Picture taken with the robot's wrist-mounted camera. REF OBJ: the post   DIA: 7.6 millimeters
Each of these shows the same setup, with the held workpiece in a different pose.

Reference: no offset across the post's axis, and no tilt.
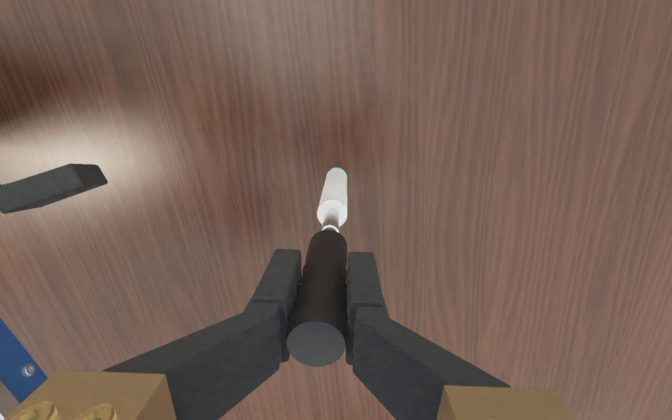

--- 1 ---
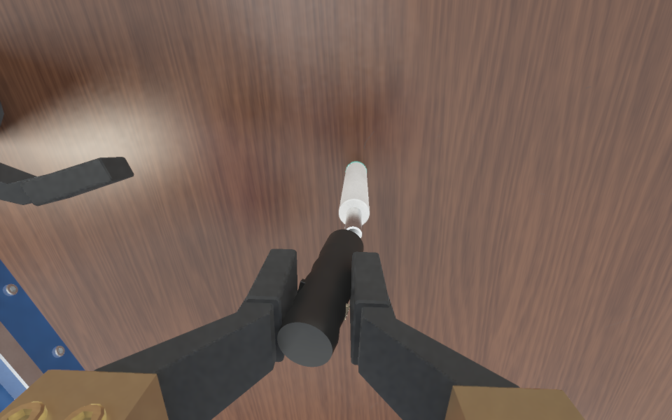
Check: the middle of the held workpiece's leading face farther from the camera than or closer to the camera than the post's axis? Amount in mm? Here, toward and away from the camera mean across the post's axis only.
0.6 mm closer
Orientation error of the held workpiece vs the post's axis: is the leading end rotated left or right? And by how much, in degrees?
9° right
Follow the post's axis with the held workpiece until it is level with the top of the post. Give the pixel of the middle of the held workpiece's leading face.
(346, 233)
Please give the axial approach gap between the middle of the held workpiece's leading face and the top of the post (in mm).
10.5

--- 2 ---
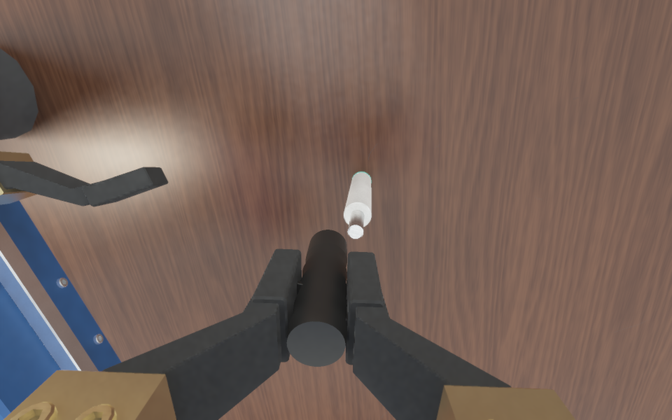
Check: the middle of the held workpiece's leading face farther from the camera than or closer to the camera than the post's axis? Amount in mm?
3.4 mm closer
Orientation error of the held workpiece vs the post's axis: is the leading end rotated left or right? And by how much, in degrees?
5° left
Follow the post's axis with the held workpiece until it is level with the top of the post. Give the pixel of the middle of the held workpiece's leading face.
(335, 222)
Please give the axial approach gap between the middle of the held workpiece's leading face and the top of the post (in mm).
25.1

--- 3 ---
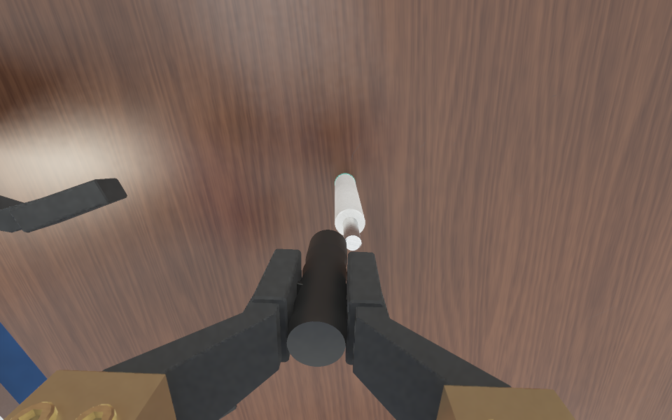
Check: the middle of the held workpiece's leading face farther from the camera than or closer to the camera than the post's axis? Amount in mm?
4.7 mm closer
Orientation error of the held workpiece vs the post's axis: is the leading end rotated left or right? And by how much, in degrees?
2° right
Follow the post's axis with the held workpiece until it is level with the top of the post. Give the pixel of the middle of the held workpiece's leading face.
(328, 235)
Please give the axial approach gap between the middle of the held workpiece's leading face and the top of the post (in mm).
10.2

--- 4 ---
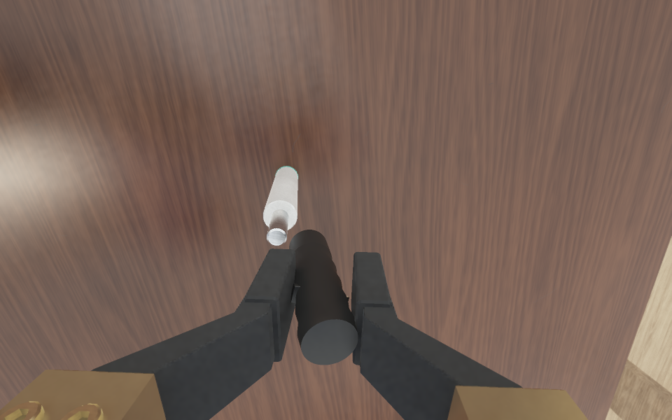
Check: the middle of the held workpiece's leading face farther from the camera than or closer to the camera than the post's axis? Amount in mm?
3.0 mm farther
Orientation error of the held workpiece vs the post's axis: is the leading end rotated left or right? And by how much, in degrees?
4° left
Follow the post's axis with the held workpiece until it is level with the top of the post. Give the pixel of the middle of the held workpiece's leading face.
(308, 245)
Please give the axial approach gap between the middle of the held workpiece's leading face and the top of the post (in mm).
0.7

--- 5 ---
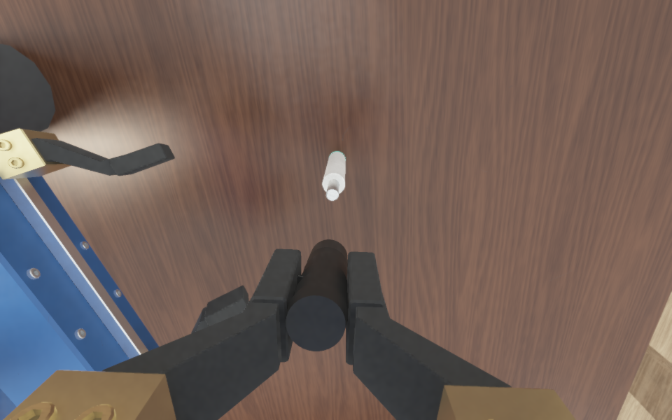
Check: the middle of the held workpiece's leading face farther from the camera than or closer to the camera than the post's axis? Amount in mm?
3.3 mm farther
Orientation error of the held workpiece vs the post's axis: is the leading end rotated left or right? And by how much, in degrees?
2° right
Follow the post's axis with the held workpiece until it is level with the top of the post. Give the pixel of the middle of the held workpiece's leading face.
(334, 201)
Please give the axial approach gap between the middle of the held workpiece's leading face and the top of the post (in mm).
63.4
